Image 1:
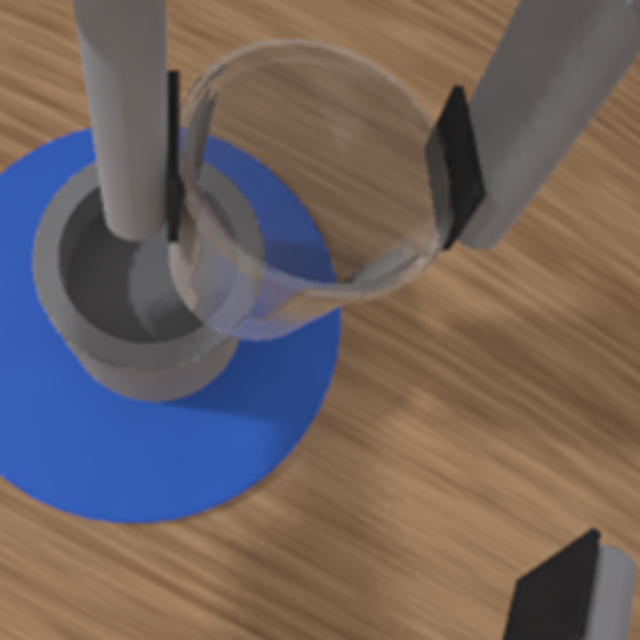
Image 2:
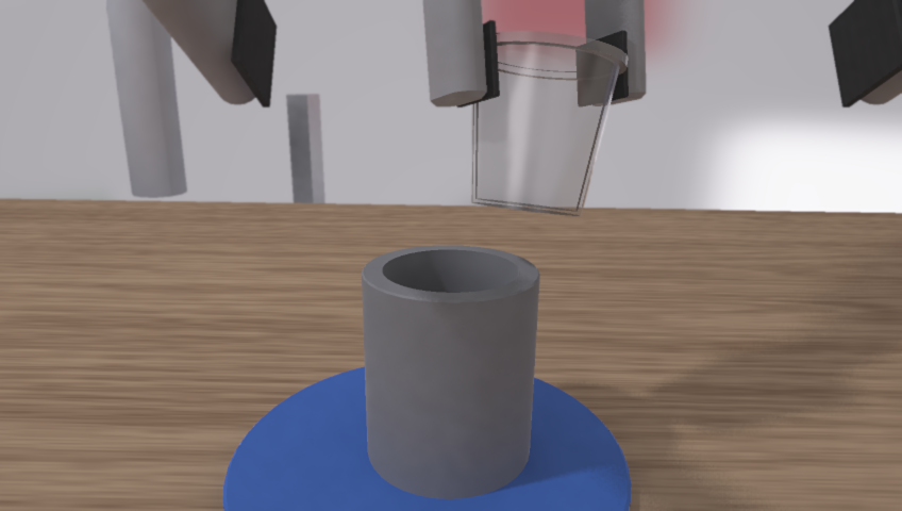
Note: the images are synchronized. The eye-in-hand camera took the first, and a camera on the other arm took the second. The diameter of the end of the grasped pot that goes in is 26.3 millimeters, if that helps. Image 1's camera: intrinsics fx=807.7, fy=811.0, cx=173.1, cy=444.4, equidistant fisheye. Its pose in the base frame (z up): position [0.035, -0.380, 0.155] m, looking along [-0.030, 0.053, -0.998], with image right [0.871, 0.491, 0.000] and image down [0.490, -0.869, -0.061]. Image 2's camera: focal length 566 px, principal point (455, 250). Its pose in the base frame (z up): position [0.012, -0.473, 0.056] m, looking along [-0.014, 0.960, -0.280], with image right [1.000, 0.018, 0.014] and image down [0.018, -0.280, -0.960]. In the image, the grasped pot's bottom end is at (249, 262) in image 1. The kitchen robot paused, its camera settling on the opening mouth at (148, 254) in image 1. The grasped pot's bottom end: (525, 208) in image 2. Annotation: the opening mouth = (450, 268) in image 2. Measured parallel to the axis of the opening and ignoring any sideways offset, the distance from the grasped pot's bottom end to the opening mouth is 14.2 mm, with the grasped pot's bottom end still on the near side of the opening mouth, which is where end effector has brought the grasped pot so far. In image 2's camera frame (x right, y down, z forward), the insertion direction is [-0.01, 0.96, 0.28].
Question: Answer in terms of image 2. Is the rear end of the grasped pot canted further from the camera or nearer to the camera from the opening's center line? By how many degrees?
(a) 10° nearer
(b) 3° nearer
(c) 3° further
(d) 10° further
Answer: d
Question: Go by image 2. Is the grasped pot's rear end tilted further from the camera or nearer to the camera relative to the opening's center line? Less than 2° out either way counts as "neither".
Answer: further
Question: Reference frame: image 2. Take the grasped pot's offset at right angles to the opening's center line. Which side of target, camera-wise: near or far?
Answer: Far.
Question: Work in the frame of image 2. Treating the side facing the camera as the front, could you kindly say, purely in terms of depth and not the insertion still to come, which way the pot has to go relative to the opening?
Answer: Toward the front
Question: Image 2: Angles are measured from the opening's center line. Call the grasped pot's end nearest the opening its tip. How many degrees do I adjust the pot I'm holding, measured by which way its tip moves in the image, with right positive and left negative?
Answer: 5°
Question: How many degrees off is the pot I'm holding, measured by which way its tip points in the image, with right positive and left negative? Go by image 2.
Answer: -5°
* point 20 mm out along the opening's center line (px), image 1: (144, 217)
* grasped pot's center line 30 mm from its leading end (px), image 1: (308, 179)
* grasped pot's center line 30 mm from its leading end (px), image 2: (542, 79)
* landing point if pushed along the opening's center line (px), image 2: (522, 265)
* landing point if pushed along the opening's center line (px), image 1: (242, 284)
